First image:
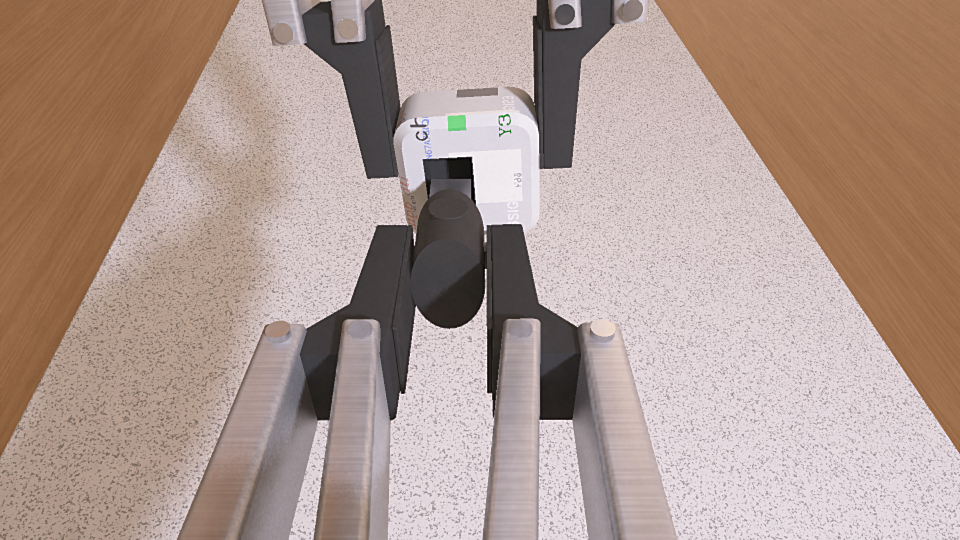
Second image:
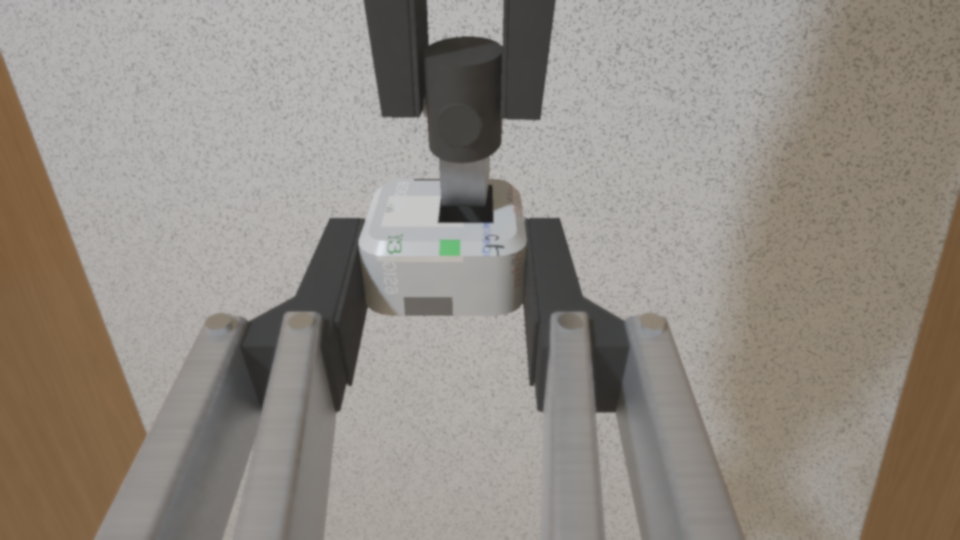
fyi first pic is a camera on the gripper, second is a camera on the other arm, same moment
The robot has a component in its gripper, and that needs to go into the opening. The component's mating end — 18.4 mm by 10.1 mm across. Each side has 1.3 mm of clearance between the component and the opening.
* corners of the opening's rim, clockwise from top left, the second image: x=442, y=184, x=492, y=184, x=494, y=223, x=437, y=223
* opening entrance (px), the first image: x=451, y=192
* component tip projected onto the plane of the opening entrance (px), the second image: x=466, y=196
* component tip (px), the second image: x=466, y=189

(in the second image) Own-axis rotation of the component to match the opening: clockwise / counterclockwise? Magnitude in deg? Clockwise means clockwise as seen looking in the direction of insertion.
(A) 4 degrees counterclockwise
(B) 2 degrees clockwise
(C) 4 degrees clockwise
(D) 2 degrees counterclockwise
A

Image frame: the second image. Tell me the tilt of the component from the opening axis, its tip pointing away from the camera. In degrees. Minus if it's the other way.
0
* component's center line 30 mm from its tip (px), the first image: x=448, y=279
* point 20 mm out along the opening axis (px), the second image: x=465, y=120
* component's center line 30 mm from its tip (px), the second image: x=463, y=62
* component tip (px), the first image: x=452, y=207

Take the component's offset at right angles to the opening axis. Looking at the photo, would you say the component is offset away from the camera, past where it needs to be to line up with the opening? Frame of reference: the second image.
Yes

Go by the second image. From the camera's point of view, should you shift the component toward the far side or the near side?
The near side
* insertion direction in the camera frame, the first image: [0.00, -0.63, 0.78]
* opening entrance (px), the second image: x=466, y=202
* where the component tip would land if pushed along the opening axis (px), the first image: x=452, y=203
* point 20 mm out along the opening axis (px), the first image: x=447, y=237
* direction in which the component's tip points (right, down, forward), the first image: [-0.01, -0.62, 0.78]

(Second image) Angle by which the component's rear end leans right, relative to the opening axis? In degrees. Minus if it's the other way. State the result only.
-1

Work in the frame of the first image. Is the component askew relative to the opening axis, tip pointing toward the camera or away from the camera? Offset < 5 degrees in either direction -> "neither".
neither
